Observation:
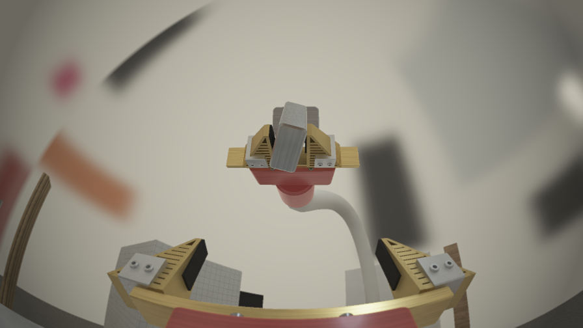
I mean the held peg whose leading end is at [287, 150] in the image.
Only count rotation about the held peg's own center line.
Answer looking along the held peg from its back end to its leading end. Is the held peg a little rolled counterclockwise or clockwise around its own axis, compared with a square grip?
Counterclockwise
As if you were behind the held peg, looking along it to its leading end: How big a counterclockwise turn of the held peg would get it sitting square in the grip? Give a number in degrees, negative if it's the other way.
-16
